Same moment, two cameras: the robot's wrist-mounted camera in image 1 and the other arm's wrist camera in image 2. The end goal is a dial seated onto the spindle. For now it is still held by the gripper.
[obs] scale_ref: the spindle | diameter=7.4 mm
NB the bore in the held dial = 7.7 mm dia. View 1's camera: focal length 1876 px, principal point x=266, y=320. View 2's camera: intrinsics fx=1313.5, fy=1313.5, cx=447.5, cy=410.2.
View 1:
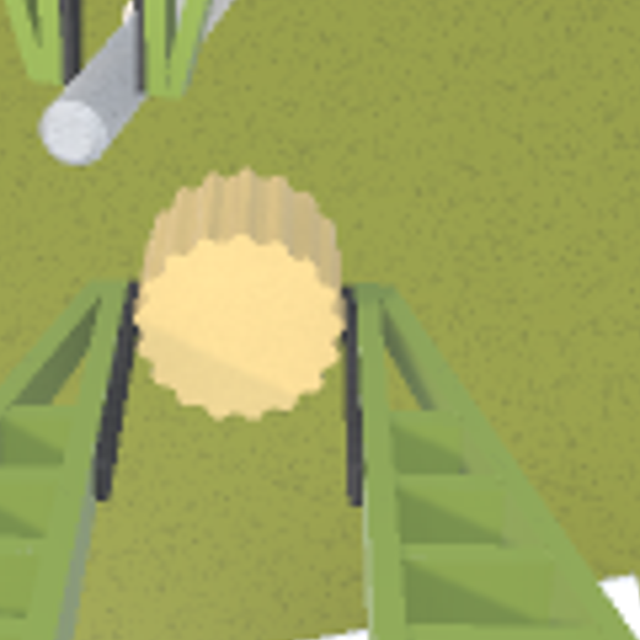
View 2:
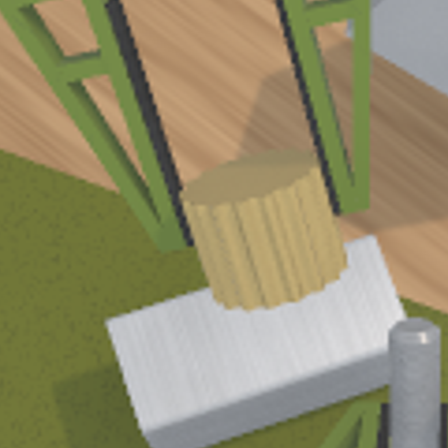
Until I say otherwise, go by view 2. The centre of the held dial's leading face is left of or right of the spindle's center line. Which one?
Left

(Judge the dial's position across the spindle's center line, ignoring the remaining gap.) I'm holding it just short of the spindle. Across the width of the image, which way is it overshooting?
To the left.

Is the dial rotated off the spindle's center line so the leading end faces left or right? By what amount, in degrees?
Right, 12 deg

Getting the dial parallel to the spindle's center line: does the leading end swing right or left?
Left

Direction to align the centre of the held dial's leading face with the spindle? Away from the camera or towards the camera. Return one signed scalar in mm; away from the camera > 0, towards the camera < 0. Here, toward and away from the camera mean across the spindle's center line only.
-11.8
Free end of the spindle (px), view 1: x=69, y=137
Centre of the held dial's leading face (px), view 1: x=243, y=259
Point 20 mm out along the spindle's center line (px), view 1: x=3, y=217
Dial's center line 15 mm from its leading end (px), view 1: x=239, y=325
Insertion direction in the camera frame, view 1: [0.23, -0.47, 0.85]
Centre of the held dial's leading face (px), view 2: x=280, y=277
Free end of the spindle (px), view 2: x=414, y=325
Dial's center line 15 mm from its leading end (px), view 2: x=251, y=182
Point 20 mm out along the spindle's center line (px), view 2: x=413, y=188
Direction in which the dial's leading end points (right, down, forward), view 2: [0.21, 0.84, 0.49]
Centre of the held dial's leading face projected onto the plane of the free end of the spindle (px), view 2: x=281, y=295
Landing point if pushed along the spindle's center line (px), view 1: x=249, y=247

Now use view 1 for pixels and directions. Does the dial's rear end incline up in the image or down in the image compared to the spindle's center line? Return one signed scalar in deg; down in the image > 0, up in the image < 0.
-1
